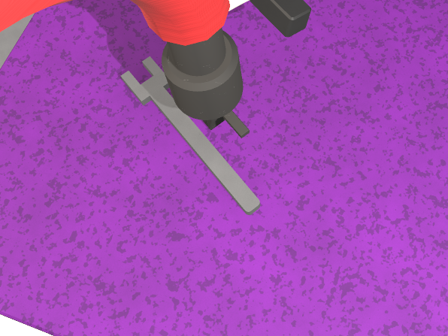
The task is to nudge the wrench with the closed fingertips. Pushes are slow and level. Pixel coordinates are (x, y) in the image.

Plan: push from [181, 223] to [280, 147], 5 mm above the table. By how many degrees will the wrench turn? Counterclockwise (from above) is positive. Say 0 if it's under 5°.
34
